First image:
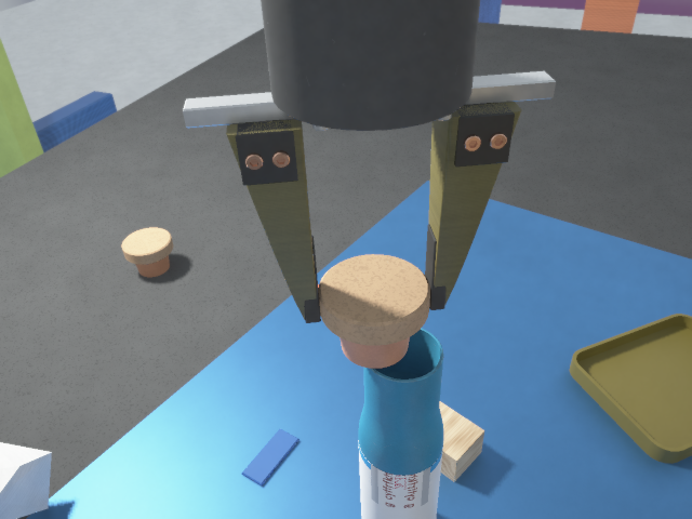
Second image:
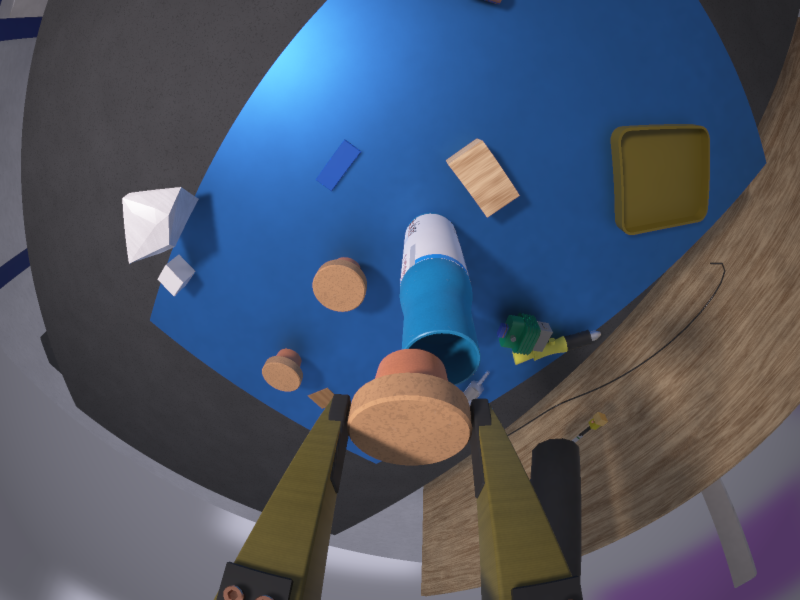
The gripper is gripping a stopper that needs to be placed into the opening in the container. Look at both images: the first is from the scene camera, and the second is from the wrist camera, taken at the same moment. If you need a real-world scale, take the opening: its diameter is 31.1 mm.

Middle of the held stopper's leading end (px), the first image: (374, 343)
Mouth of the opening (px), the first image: (403, 351)
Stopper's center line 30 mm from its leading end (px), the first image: (374, 287)
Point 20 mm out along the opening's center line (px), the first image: (404, 316)
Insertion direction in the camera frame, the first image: [0.04, 0.80, 0.60]
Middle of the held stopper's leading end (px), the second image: (411, 374)
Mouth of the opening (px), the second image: (441, 362)
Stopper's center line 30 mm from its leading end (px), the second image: (409, 435)
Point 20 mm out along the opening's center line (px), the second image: (443, 398)
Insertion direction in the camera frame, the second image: [0.05, -0.54, 0.84]
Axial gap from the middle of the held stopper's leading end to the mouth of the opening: 6.9 mm
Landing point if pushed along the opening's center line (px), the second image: (412, 362)
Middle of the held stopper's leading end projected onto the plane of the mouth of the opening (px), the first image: (374, 355)

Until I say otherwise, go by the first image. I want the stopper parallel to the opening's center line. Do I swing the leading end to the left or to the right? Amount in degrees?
0°

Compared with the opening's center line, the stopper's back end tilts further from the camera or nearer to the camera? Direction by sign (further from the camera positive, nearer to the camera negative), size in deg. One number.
0

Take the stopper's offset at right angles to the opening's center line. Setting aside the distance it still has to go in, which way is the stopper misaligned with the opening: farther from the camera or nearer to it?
Nearer

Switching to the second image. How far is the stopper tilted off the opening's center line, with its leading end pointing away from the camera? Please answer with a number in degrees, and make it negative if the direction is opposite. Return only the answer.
0
